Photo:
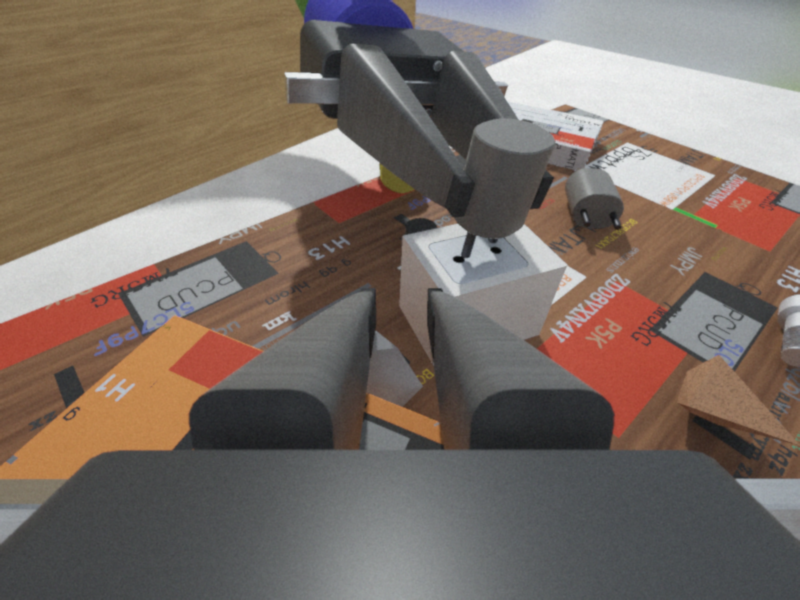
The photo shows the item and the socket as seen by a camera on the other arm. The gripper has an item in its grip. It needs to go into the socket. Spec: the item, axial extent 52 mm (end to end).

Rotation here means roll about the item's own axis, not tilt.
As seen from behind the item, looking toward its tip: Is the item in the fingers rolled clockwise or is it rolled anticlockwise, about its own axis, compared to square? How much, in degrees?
anticlockwise, 19.6°
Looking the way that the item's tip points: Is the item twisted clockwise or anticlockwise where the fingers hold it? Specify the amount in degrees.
anticlockwise, 19.6°
